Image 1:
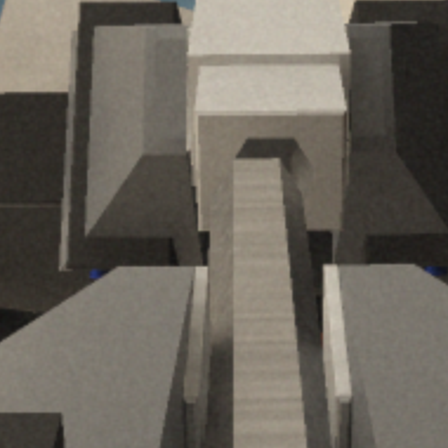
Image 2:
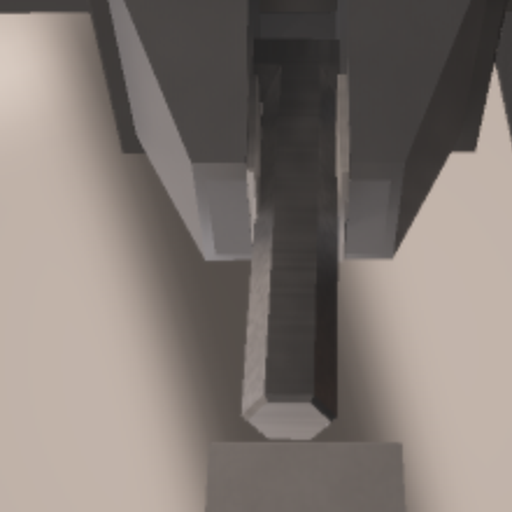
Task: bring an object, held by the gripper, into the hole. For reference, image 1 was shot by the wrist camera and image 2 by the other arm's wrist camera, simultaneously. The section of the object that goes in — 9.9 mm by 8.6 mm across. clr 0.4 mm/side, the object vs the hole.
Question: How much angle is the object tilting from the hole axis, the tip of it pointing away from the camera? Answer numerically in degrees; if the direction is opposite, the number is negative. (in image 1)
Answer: 3
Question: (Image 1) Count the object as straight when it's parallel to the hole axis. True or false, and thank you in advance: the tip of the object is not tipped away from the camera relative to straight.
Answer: False
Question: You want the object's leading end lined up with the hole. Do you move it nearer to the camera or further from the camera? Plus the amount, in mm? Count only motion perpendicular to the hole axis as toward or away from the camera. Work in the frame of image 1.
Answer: 2 mm further
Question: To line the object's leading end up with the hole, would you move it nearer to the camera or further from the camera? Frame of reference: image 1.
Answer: further
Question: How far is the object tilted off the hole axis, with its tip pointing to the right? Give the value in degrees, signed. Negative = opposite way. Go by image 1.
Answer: -1
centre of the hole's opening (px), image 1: (270, 173)
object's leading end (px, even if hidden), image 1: (256, 191)
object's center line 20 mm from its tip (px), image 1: (261, 297)
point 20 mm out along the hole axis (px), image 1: (273, 278)
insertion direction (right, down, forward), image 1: [-0.01, -0.34, 0.94]
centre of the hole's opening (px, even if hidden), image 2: (305, 476)
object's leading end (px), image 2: (289, 421)
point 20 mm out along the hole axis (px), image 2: (305, 306)
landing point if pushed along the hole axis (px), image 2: (288, 484)
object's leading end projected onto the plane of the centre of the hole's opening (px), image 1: (256, 159)
